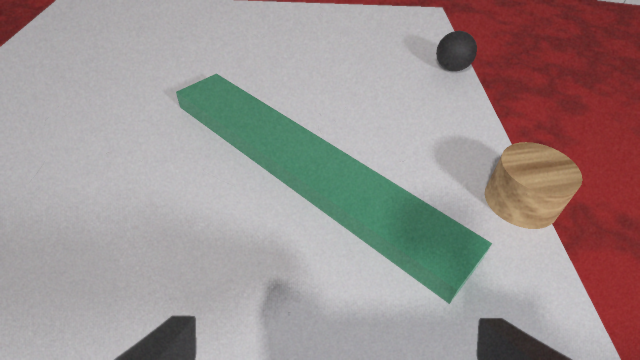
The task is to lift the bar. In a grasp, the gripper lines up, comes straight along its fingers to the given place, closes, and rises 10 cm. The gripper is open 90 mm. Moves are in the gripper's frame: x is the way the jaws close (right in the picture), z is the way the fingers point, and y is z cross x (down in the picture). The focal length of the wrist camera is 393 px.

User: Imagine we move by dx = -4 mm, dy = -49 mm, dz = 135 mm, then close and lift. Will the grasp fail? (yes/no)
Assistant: yes

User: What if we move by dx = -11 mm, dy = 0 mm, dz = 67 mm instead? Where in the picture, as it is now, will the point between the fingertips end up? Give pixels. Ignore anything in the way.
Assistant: [305, 268]

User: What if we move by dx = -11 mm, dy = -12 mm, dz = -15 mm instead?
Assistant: [304, 323]
